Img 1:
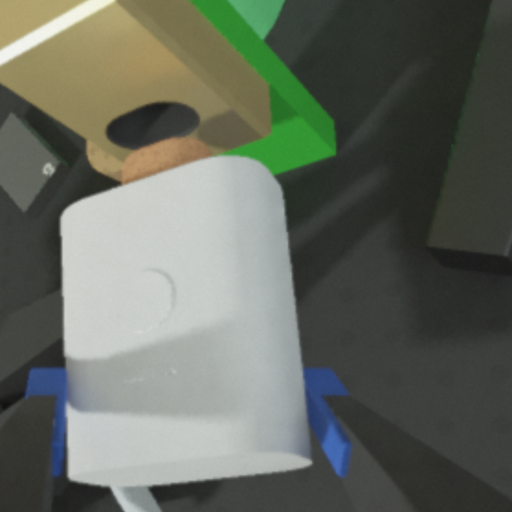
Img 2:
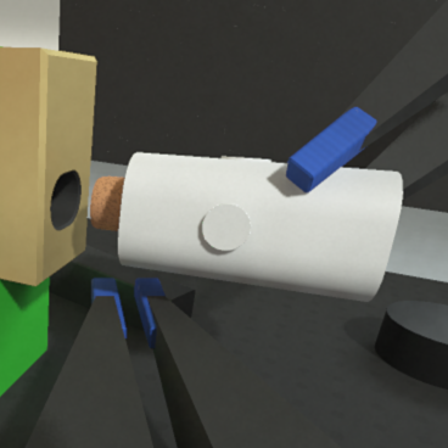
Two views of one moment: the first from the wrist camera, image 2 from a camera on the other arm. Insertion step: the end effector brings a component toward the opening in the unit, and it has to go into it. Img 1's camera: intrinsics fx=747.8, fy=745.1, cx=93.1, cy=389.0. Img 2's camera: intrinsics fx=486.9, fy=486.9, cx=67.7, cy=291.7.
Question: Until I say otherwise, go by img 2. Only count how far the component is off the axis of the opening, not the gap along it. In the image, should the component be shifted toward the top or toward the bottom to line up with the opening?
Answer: Toward the bottom

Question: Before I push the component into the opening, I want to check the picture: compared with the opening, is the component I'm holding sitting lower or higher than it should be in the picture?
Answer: higher

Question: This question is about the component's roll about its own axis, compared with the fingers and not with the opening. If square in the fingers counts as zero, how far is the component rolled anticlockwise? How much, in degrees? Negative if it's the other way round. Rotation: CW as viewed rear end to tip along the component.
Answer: 31

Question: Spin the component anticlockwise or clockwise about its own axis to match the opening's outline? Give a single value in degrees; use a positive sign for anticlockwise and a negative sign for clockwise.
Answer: 7

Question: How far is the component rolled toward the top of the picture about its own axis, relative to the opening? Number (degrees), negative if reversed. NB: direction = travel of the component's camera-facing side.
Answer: 7

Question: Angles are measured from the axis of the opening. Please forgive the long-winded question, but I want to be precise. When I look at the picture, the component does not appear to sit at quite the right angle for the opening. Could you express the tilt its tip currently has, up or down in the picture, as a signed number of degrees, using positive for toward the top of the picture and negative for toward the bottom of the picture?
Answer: -2°

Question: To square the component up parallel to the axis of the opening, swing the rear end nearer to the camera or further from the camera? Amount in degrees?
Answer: nearer, 3°

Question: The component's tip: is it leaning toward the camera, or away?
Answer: toward

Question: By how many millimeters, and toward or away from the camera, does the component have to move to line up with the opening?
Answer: 4 mm toward the camera.

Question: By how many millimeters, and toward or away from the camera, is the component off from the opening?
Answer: 4 mm away from the camera.

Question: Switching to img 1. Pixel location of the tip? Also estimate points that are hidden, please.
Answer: (165, 159)

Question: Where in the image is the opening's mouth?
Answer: (152, 127)

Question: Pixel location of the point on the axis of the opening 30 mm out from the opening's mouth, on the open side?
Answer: (154, 226)

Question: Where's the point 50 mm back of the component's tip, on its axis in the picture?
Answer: (177, 331)

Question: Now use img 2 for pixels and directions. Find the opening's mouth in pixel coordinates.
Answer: (66, 200)

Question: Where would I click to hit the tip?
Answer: (100, 202)

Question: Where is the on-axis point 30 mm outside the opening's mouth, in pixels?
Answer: (146, 211)

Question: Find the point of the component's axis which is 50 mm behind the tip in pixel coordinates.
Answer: (244, 217)

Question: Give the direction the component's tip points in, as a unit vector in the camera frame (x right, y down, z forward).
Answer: [-0.93, -0.16, 0.32]

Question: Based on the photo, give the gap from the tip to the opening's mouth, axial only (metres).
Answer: 0.012 m

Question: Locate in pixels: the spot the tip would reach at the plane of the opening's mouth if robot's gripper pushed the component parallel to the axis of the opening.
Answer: (71, 197)

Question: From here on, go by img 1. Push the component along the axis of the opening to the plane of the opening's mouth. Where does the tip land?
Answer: (164, 121)

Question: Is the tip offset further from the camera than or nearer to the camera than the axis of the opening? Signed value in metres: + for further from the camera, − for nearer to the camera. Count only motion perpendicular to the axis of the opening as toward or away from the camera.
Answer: -0.002

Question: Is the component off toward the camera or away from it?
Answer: toward
